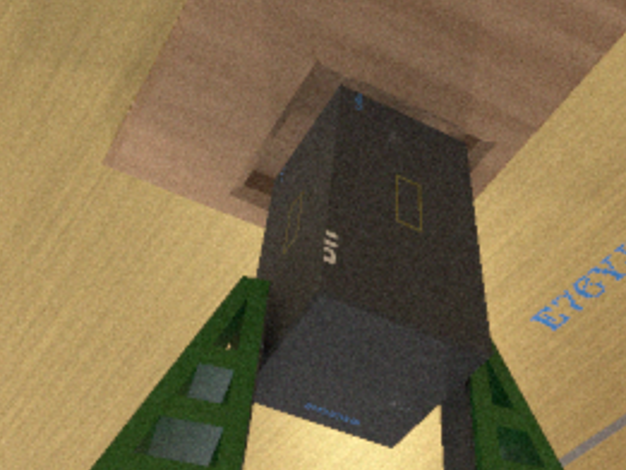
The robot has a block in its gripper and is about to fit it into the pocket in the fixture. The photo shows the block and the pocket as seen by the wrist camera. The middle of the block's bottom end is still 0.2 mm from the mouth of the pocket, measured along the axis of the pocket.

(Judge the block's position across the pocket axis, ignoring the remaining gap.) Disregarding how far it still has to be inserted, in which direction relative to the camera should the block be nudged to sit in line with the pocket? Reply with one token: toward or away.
away
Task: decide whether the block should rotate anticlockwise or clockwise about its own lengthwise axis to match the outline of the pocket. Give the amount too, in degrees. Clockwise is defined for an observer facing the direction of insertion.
0.0°
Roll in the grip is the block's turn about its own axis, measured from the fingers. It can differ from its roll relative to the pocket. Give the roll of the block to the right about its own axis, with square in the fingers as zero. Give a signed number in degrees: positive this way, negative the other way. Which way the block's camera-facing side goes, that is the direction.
11.5
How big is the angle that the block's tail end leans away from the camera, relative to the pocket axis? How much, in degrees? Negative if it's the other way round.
-0.3
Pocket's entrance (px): [358, 169]
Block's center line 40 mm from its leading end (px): [361, 348]
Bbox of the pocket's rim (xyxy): [241, 72, 481, 252]
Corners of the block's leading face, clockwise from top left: [342, 85], [462, 141], [392, 225], [278, 177]
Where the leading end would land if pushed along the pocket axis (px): [368, 158]
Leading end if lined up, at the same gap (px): [358, 170]
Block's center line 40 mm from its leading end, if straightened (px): [361, 349]
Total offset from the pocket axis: 3 mm
